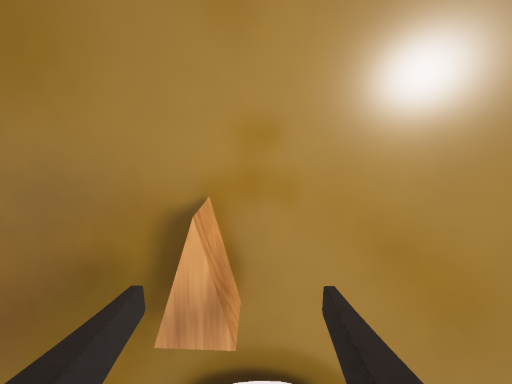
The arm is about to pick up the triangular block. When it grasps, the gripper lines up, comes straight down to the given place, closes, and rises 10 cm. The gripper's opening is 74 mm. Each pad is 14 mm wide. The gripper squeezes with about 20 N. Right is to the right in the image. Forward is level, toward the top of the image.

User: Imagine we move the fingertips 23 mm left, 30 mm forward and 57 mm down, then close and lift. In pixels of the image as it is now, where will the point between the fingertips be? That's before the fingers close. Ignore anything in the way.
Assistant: (202, 195)

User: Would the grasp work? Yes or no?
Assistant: Yes

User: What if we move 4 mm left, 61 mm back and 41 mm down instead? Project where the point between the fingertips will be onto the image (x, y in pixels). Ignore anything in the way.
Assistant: (235, 344)

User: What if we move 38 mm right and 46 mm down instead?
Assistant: (304, 250)

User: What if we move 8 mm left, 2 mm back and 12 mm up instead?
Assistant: (209, 323)

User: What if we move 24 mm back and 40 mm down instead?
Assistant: (240, 291)

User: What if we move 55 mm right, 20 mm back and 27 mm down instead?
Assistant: (342, 300)

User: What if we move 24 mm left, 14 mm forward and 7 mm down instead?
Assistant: (177, 259)

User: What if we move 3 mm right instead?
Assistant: (241, 298)
